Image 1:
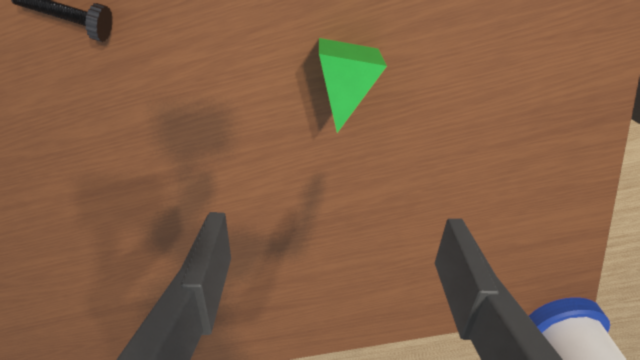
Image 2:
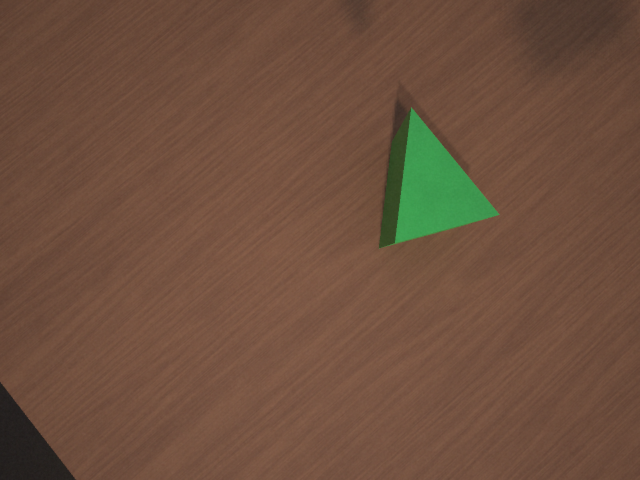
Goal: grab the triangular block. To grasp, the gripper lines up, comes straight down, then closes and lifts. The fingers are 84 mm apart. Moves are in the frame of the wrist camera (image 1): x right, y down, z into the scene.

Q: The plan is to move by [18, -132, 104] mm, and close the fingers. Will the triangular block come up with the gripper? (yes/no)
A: no
